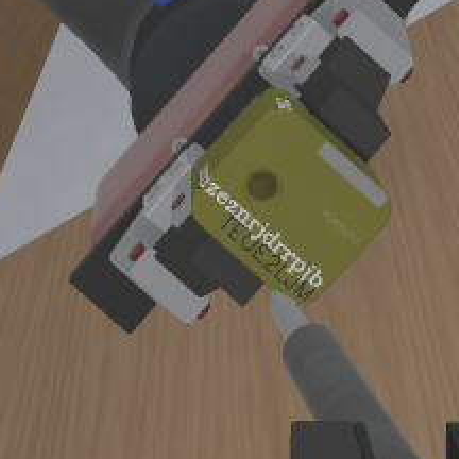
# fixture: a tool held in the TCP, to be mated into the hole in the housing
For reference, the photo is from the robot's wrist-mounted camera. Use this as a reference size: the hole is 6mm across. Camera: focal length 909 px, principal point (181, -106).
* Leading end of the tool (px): (272, 291)
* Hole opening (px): (263, 188)
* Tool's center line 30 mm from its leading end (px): (334, 392)
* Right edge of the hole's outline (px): (277, 185)
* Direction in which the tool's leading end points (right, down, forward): [-0.18, -0.02, 0.98]
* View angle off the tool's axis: 29.5 degrees
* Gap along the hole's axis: 29.0 mm
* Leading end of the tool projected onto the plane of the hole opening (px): (259, 222)
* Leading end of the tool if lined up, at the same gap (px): (276, 250)
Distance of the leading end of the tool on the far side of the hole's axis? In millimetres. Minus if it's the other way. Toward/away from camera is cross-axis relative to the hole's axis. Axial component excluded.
6.7
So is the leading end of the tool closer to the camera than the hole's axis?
No
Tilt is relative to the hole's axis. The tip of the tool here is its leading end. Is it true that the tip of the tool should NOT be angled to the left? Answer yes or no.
yes
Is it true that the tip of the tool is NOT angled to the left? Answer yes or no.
no
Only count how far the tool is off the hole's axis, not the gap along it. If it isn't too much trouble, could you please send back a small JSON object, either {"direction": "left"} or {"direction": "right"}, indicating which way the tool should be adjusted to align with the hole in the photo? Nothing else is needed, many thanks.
{"direction": "right"}
